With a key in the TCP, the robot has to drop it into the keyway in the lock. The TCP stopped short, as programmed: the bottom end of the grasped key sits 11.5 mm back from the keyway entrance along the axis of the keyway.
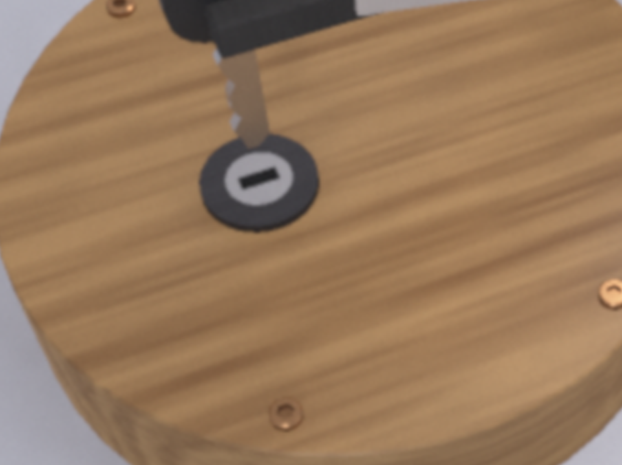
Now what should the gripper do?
It's lined up and straight, so slide it straight in.

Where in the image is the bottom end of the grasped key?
(251, 142)

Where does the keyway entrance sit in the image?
(258, 178)

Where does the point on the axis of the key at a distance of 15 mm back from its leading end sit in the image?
(241, 91)

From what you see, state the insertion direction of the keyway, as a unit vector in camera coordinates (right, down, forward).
[-0.05, 0.56, 0.83]

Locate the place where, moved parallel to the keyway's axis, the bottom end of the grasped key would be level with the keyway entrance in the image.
(258, 178)
